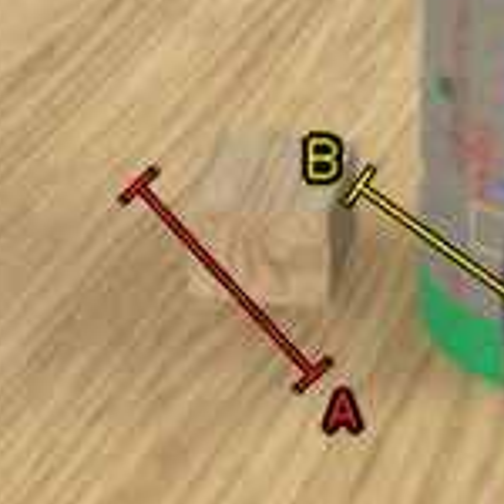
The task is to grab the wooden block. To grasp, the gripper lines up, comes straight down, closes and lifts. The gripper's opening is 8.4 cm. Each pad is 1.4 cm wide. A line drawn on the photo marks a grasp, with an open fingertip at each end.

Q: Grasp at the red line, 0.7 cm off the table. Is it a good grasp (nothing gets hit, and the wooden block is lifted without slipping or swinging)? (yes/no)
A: no
